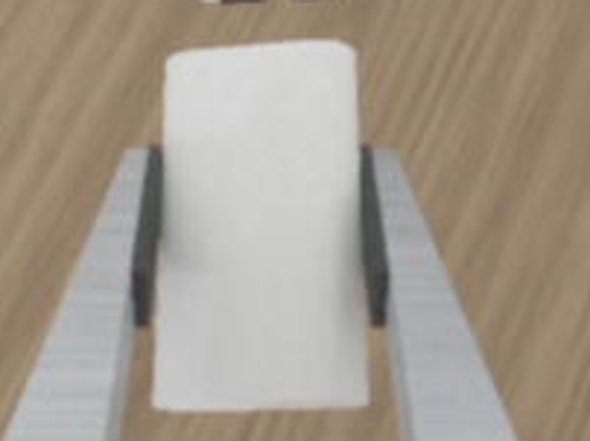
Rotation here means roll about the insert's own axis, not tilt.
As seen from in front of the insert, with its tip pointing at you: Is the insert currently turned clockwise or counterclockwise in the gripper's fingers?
clockwise
